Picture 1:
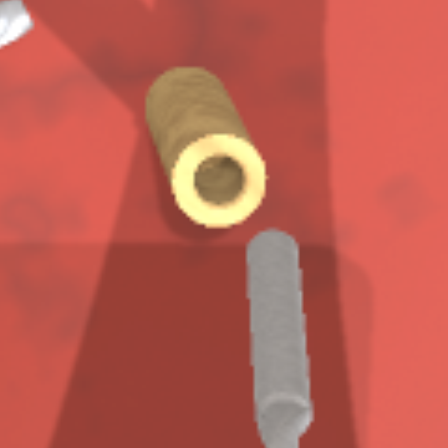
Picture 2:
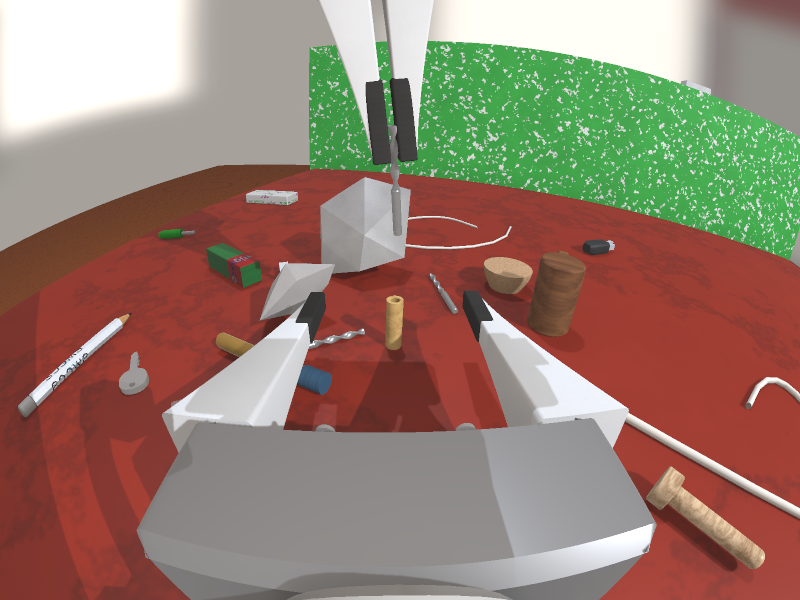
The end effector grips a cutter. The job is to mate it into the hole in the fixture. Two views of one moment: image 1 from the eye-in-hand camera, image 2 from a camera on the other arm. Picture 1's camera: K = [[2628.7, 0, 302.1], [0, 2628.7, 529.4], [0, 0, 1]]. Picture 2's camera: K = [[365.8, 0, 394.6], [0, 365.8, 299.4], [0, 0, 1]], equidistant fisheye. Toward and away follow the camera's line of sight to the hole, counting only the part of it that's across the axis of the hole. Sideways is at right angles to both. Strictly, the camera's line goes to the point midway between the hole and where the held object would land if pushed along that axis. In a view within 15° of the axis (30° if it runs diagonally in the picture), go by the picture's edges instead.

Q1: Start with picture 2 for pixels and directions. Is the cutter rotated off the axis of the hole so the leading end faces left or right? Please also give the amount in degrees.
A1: Right, 4°
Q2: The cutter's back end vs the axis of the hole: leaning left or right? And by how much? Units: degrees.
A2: Left, 4°
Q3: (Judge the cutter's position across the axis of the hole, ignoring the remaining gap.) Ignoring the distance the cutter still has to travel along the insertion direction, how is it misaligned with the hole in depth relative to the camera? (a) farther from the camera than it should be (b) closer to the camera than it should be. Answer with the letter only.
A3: a
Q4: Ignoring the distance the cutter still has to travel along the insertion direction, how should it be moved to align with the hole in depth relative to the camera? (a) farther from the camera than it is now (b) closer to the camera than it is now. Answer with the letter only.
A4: b
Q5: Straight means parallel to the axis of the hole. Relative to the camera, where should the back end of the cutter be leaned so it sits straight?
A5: Away from the camera
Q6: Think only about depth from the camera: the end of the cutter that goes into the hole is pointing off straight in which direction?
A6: Away from the camera
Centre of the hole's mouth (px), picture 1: (219, 180)
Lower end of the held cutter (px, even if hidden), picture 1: (272, 249)
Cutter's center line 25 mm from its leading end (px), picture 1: (283, 409)
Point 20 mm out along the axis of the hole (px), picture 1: (243, 236)
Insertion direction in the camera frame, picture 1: [-0.14, -0.38, 0.91]
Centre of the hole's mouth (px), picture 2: (395, 299)
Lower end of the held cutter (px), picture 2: (397, 234)
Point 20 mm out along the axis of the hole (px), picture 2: (396, 266)
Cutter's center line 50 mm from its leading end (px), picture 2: (393, 143)
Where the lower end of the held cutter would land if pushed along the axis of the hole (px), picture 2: (395, 296)
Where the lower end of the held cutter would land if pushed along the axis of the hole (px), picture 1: (223, 145)
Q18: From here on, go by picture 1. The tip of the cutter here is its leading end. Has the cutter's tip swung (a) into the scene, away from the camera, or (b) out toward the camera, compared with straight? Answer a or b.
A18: b
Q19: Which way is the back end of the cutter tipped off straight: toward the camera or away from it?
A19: The back end is tipped away from the camera.
